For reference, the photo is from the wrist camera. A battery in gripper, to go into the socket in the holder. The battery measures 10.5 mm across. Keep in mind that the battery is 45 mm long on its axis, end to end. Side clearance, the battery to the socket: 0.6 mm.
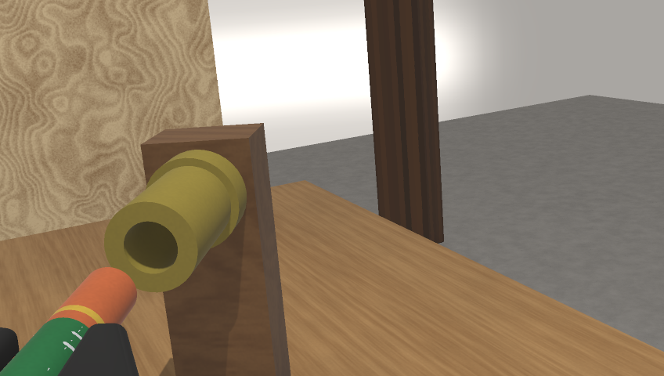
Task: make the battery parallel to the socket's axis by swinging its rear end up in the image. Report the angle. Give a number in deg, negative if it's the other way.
1

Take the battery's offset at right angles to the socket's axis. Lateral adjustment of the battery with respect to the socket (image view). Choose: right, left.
Right

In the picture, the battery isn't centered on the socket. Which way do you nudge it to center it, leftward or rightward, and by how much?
Rightward, 3.5 mm

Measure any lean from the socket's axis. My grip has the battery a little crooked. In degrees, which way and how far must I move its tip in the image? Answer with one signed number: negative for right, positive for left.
-3°

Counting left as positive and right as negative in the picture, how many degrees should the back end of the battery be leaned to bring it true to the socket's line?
3°

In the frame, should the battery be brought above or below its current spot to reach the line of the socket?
Above

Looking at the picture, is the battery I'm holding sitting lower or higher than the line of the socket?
lower
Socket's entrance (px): [150, 247]
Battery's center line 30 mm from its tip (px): [46, 371]
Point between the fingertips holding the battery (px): [53, 341]
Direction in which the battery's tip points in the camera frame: [0.05, -0.28, 0.96]
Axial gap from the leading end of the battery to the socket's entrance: 13.7 mm
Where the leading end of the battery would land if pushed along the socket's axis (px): [135, 265]
